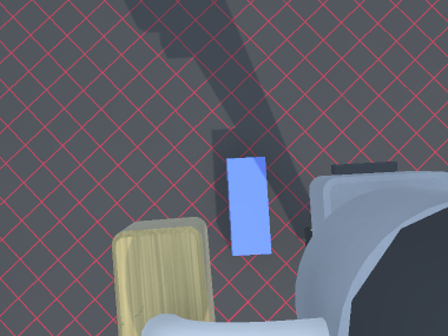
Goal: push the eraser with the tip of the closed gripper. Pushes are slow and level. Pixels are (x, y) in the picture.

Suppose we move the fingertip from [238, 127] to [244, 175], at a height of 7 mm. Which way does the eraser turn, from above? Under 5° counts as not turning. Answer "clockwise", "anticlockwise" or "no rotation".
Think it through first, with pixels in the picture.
In the picture, it goes mostly down.
The center of mass is at [248, 205].
The push's line passes through the center of mass.
Pushing down, through the center of mass, slides it with almost no turn.
Answer: no rotation
